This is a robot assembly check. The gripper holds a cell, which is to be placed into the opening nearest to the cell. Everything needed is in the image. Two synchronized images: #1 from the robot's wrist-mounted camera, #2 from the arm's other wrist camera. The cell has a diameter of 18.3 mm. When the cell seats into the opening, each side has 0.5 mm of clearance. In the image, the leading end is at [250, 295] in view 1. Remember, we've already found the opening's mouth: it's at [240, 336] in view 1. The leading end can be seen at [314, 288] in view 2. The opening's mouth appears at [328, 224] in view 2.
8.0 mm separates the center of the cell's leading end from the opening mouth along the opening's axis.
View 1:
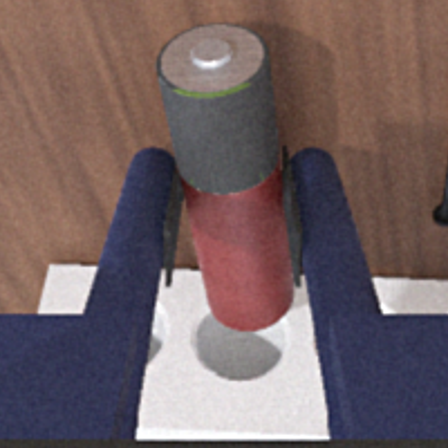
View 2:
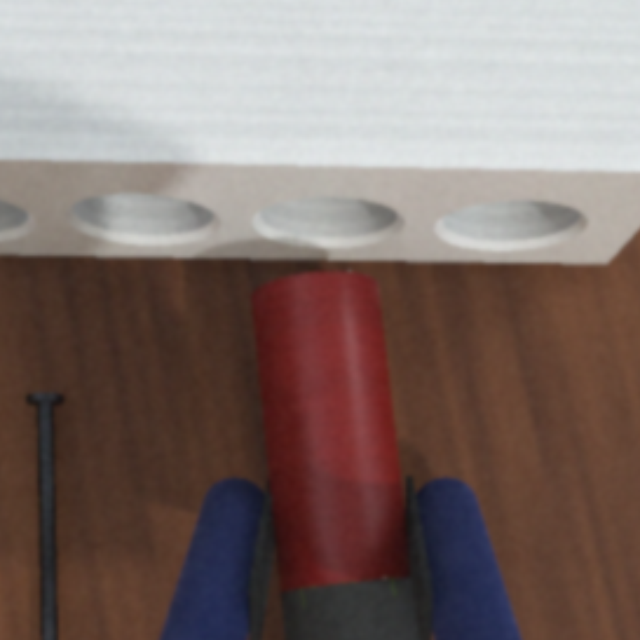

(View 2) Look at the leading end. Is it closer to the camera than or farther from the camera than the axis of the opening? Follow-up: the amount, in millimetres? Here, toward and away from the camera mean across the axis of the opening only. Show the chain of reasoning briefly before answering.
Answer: View 2: leading end at [314, 288], opening at [328, 224]
View 1: leading end at [250, 295], opening at [240, 336]
Let g be the gap along the axis, d the offset away from view 2's camera, and s the offset to the right in view 2
s ≈ -2.0 mm
In view 2 it looks 9.1 mm out along the axis: 0.95 g + 0.32 d = 9.1
In view 1 it looks 8.3 mm out along the axis: 0.55 g + 0.84 d = 8.3
Solving: g = 8.0 mm, d = 4.6 mm
Answer: farther, 4.6 mm

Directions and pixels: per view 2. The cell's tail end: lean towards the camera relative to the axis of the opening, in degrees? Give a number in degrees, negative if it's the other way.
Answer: +1

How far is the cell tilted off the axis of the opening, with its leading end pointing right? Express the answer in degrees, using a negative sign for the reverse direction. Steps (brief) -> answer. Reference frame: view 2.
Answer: Leading end at [314, 288]
30 mm back along its center line: [337, 497]
If it were straight, that would be at [313, 498]
The difference has a component of 23.5 px right
At about 7.22 px/mm, that's 23.5 / 7.22 = 3.3 mm
Its tail end leans asin(3.3 / 30) = 6° that way, so its leading end points left
Answer: -6
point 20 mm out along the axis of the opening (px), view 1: [241, 278]
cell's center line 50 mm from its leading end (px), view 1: [222, 124]
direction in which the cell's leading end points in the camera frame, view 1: [0.11, 0.72, 0.68]
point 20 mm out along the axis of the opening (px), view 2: [328, 364]
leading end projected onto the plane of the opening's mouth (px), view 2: [314, 234]
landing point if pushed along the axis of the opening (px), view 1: [250, 317]
